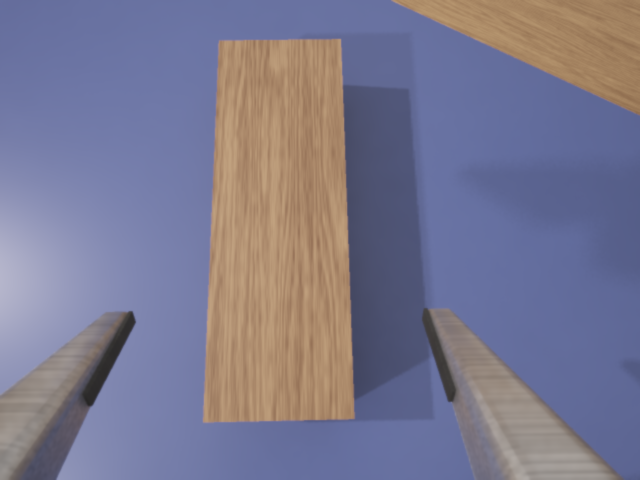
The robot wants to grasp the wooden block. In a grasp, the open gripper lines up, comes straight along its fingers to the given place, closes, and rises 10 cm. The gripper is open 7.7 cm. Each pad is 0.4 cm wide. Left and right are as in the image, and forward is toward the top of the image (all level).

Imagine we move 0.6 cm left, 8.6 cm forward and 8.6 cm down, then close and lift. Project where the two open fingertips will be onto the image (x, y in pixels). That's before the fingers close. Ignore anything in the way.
[210, 154] and [359, 153]

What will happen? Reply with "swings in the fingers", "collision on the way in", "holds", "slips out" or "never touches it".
holds
